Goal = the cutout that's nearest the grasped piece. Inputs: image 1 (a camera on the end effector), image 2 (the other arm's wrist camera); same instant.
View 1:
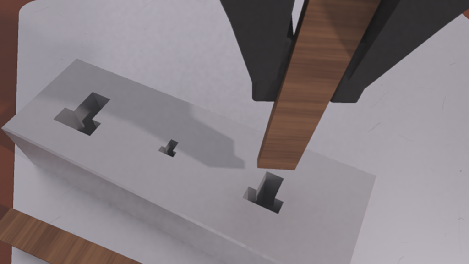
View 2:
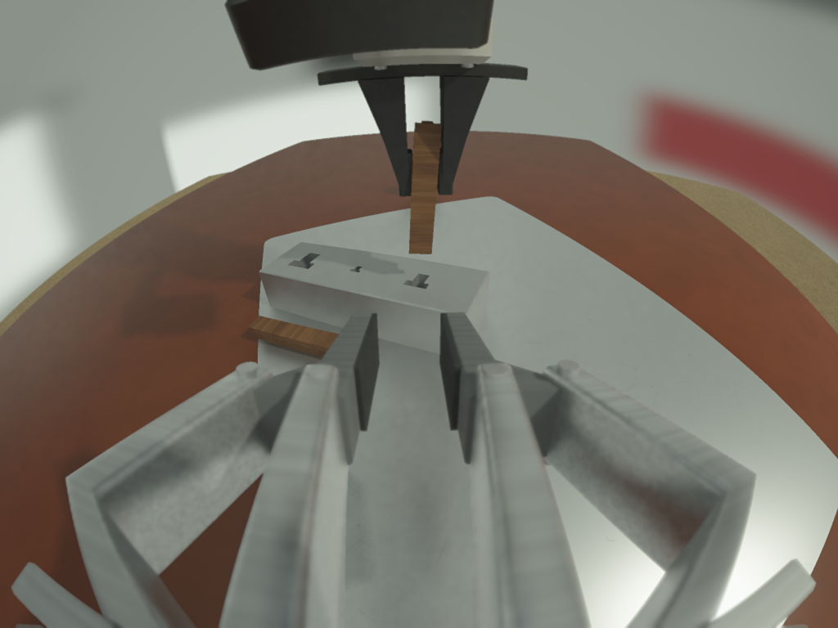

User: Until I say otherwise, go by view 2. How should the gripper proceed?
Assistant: Tilt the grasped piece's top 5° left and 3° away from the camera, pivoting on its tip. Roll it 25° clockwise, as seen from its top. Shift the grasped piece 1.4 mm left and 4.9 mm towards the camera. Then slide it straight in.
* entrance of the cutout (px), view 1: [267, 189]
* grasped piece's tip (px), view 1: [275, 152]
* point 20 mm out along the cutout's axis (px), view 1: [272, 161]
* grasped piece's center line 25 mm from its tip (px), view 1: [292, 107]
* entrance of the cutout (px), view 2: [419, 280]
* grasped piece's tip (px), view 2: [420, 248]
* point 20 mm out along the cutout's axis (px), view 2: [417, 248]
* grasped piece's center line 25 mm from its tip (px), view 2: [422, 206]
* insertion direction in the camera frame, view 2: [0.04, 0.81, 0.58]
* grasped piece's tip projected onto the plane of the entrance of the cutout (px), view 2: [421, 275]
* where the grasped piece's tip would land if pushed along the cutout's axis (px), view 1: [271, 178]
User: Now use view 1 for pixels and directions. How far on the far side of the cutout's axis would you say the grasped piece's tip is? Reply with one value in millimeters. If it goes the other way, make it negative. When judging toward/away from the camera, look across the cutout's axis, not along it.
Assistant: 5.1
